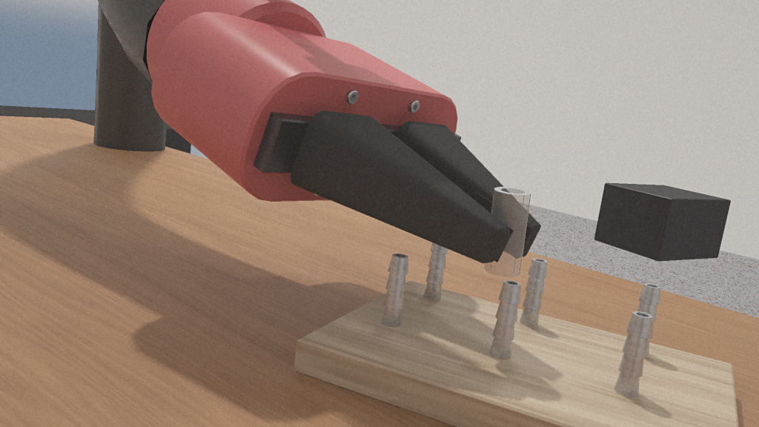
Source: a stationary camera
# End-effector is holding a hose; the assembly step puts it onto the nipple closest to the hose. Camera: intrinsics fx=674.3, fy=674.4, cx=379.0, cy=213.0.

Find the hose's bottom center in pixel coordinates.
(502, 271)
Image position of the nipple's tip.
(512, 282)
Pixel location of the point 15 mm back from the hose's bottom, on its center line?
(508, 224)
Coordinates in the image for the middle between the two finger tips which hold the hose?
(515, 245)
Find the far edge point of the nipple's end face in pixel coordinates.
(512, 280)
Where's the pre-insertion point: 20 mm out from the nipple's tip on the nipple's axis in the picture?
(523, 219)
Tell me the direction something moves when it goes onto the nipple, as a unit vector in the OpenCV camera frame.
[-0.12, 0.97, 0.19]
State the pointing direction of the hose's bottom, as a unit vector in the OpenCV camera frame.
[-0.08, 0.97, 0.24]
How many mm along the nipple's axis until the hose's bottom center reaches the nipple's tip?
2.6 mm
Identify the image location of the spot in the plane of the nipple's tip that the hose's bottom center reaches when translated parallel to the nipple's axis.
(500, 279)
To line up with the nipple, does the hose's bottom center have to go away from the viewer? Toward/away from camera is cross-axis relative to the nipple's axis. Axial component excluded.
No
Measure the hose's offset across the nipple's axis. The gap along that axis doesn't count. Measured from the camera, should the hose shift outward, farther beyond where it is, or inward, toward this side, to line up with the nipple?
Inward
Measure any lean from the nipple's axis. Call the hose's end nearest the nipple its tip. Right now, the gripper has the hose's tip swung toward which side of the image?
Right
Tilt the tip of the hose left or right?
Left
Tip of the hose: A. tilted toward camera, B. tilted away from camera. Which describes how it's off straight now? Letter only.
B
